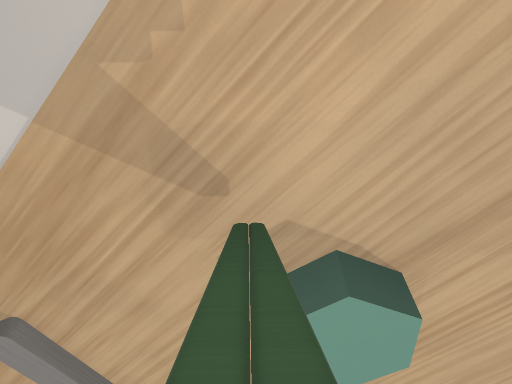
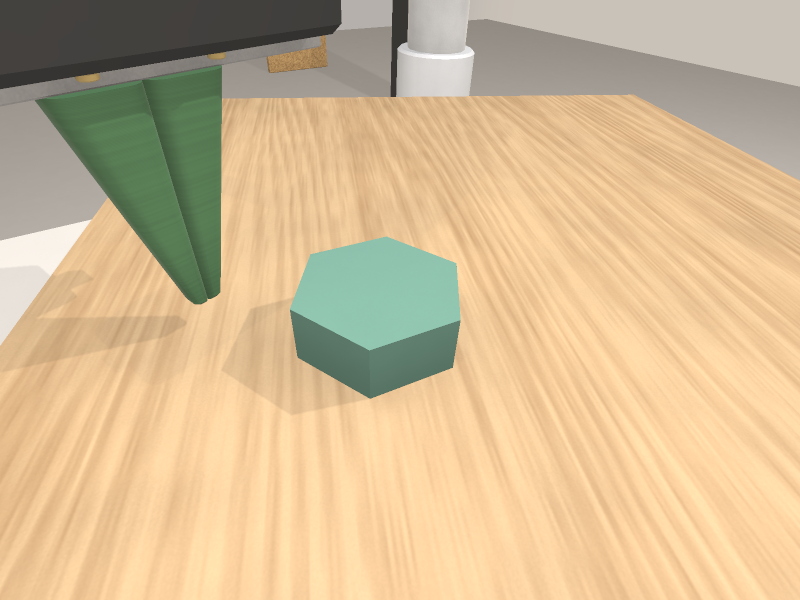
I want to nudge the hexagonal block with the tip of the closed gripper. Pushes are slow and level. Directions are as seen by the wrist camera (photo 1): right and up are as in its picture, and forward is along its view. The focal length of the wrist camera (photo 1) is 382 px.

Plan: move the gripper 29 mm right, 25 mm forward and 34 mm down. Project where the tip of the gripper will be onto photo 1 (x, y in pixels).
(319, 306)

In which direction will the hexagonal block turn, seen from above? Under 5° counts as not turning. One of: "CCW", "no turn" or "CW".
no turn

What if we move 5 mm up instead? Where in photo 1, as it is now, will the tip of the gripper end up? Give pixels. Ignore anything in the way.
(248, 216)

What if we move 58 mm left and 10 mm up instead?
(83, 201)

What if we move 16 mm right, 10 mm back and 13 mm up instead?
(299, 191)

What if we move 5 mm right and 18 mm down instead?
(263, 281)

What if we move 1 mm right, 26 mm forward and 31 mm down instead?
(252, 299)
